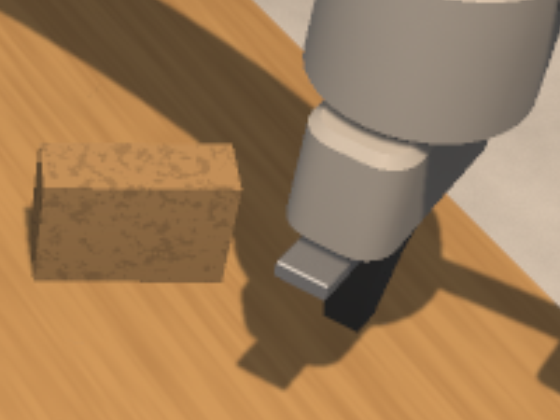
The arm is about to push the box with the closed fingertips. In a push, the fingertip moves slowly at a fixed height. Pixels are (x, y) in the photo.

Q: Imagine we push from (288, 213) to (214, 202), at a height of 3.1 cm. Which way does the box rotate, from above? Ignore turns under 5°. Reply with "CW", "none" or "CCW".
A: none
